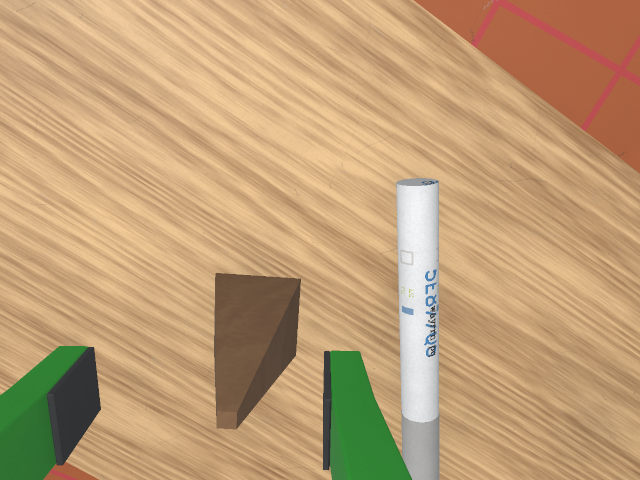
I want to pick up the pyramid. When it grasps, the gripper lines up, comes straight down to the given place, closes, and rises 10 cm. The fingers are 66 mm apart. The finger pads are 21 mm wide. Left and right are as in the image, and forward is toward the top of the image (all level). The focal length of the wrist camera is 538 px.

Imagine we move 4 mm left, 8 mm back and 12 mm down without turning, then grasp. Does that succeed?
Yes
